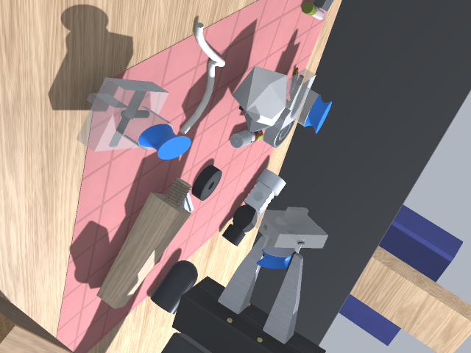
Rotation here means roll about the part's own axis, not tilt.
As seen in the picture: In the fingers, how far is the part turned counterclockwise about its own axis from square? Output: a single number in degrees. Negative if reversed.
-31
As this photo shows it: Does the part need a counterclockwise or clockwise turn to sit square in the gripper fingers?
counterclockwise
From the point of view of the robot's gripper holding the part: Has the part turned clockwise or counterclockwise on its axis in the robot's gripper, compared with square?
counterclockwise
